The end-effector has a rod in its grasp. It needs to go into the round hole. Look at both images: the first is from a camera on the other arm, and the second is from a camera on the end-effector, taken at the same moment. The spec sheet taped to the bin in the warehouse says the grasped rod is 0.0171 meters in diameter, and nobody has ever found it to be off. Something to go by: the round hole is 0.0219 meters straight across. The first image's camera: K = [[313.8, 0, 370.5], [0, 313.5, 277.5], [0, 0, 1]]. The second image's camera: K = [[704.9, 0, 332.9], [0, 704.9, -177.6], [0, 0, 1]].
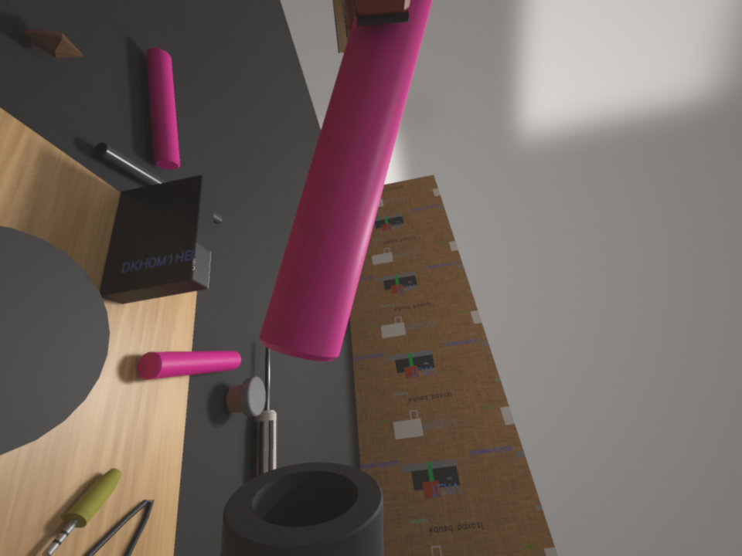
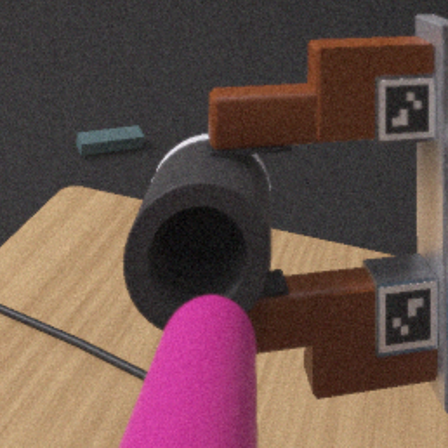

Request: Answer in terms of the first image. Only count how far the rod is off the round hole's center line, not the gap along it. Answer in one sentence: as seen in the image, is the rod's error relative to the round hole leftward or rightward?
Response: Its error is leftward.

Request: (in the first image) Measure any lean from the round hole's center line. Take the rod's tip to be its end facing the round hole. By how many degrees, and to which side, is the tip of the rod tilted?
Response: 14° to the left

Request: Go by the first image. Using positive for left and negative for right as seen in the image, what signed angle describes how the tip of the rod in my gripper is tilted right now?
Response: 14°

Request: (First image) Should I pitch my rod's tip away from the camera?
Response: No.

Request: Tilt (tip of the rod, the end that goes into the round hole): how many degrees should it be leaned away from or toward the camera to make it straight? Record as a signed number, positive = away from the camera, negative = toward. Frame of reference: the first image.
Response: -4°

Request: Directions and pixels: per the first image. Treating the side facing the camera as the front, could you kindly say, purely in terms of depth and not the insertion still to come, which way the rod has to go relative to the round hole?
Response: Toward the back

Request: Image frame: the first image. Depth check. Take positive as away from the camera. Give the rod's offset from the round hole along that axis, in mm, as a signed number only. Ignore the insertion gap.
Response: -4

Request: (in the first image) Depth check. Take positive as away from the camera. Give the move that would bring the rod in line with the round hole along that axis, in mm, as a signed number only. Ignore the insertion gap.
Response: +4
